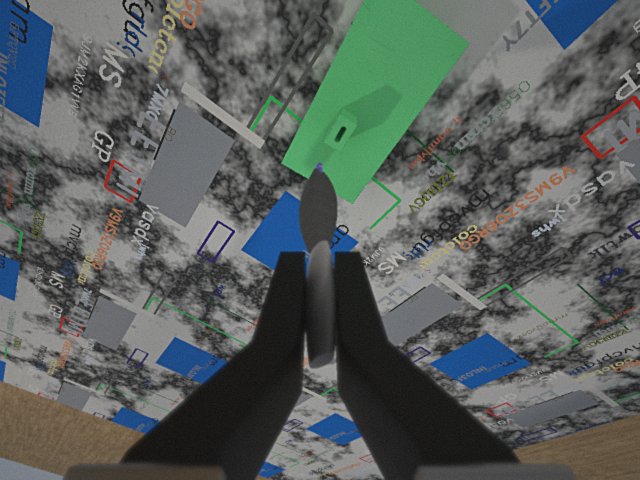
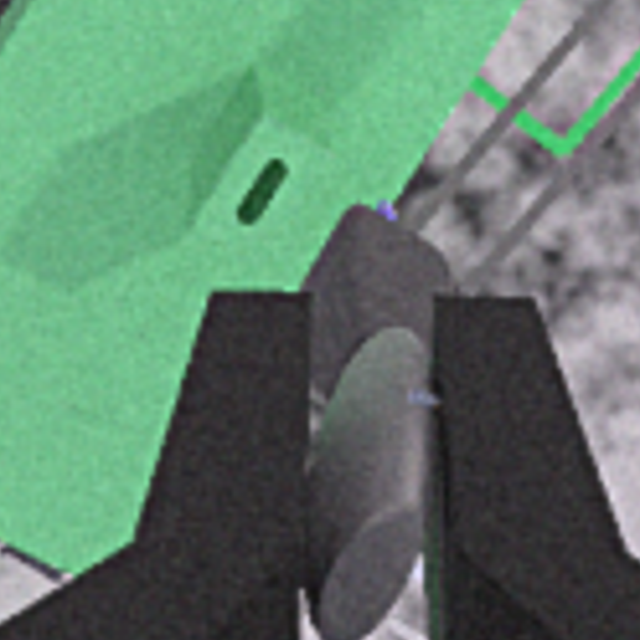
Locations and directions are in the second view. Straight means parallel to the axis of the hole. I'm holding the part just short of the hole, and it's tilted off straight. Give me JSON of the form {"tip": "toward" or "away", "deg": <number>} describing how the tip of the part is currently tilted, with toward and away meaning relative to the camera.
{"tip": "away", "deg": 11}
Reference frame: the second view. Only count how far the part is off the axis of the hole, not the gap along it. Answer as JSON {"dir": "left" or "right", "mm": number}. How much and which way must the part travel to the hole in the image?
{"dir": "left", "mm": 9}
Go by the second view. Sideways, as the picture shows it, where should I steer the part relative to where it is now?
Further left
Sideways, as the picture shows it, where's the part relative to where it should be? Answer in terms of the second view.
Too far right
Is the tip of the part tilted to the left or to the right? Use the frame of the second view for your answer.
The tip is tilted to the right.
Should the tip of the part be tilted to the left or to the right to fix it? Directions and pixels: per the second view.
The tip should be tilted to the left.
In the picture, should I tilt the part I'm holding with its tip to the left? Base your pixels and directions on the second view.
Yes
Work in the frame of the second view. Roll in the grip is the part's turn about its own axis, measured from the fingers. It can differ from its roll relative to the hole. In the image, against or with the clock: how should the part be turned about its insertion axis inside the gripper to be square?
against the clock
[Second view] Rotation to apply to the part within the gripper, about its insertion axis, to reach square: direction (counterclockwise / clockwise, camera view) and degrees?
counterclockwise, 28°
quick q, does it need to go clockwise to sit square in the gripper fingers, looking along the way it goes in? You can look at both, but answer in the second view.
no
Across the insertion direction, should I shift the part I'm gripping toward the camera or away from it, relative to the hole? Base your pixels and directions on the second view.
I should shift it away from the camera.
